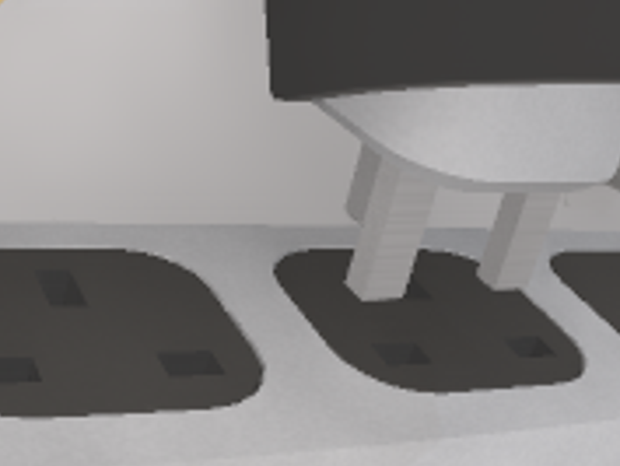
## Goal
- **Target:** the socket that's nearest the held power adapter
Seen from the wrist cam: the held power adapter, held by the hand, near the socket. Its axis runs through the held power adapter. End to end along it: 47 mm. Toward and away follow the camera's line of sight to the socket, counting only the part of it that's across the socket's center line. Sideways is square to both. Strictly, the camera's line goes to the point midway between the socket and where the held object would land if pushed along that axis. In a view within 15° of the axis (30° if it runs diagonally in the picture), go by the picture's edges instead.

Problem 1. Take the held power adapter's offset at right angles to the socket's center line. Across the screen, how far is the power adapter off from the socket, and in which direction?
7.0 mm to the left

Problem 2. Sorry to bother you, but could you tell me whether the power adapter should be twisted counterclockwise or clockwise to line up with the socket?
Clockwise

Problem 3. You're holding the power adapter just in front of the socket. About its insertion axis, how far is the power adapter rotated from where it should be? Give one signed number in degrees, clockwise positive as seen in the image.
-4.2°

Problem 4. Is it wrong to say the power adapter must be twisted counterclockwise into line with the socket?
Yes
